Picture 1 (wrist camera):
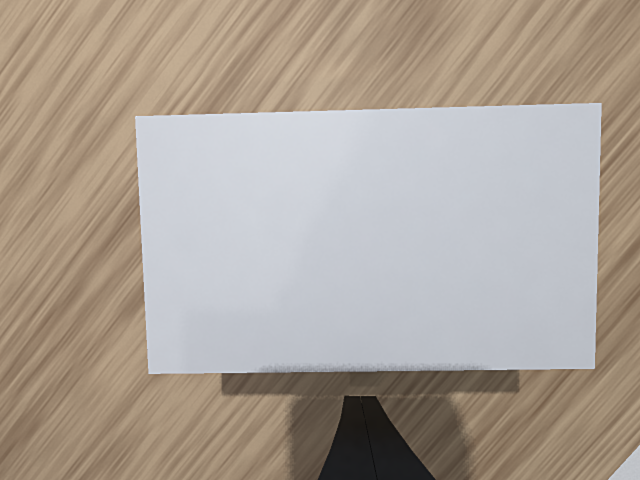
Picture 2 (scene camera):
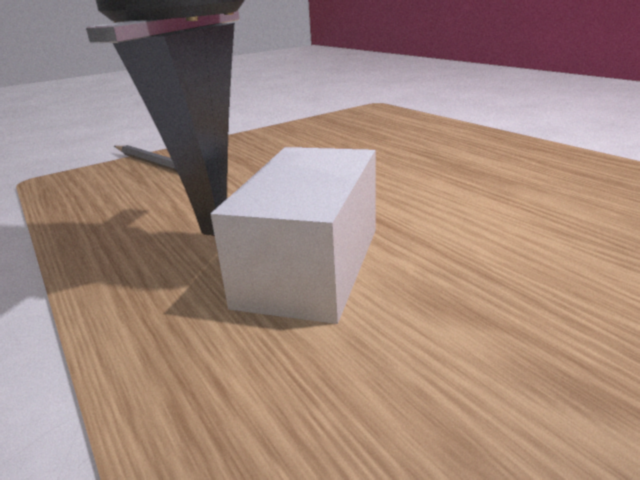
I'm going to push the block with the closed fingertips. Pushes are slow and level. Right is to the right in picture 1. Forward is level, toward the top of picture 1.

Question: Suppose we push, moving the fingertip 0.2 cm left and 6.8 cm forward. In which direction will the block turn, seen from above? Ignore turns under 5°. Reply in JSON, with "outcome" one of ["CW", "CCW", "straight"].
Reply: {"outcome": "straight"}

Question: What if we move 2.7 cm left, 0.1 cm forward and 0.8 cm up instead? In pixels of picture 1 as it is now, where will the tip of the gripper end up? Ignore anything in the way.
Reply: [271, 421]
